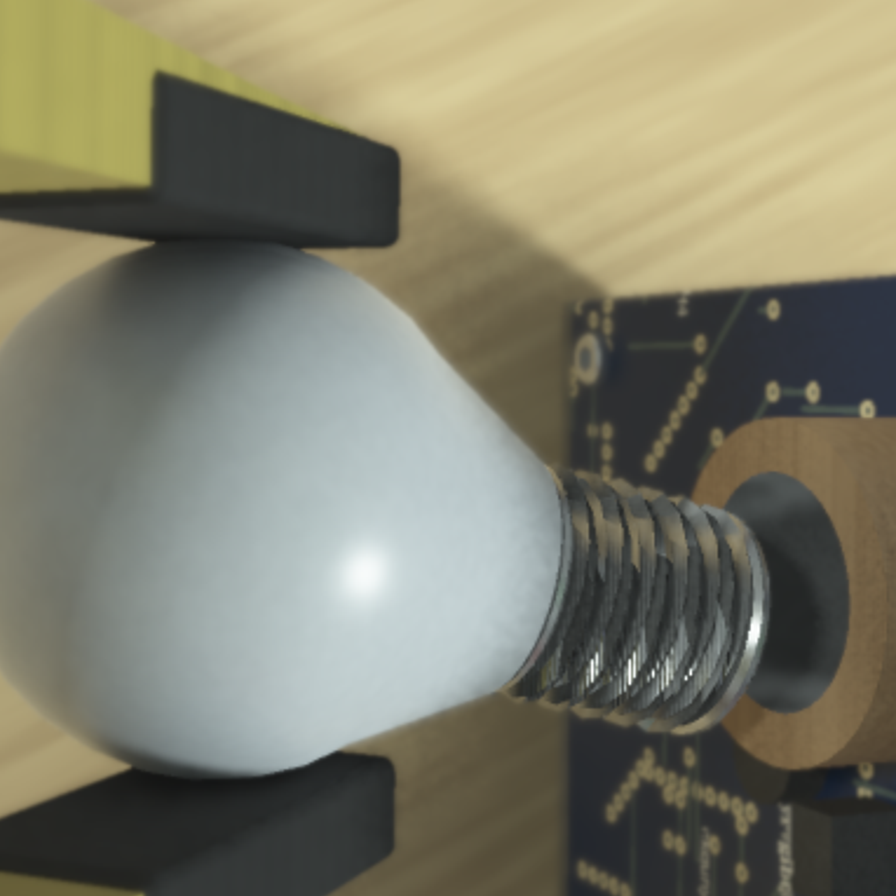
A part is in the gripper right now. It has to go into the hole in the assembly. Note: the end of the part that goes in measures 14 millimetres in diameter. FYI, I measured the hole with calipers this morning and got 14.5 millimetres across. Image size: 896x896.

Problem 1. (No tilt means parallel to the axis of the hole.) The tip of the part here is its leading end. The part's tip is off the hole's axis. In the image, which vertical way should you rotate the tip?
Up
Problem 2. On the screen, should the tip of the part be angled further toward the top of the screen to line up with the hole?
Yes
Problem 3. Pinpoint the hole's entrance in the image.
(774, 591)
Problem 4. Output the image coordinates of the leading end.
(704, 622)
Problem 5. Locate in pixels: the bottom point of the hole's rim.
(783, 713)
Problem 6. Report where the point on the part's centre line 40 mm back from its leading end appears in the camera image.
(59, 466)
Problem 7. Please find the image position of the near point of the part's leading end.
(772, 621)
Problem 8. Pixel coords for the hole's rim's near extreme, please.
(849, 587)
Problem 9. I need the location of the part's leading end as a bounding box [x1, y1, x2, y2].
[641, 512, 774, 736]
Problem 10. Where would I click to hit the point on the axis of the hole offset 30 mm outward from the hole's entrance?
(308, 610)
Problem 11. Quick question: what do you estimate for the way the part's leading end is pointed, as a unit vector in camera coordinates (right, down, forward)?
[0.91, 0.25, 0.33]
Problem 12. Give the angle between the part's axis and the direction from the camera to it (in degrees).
57°
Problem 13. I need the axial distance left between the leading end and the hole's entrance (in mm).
4.9 mm
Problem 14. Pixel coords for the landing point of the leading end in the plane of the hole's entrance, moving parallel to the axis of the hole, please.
(774, 619)
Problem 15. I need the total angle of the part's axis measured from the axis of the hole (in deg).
14°
